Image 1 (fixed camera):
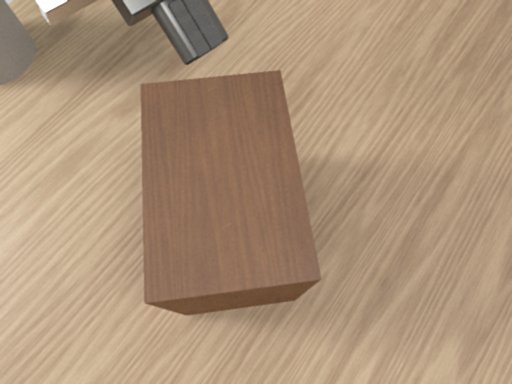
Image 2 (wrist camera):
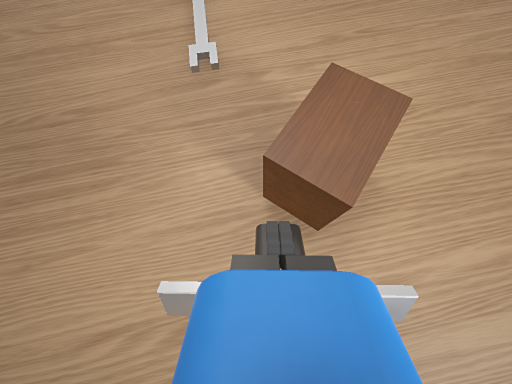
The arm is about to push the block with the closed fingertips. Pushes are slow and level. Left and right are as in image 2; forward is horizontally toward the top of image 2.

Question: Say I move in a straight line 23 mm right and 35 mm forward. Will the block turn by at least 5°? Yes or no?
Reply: No
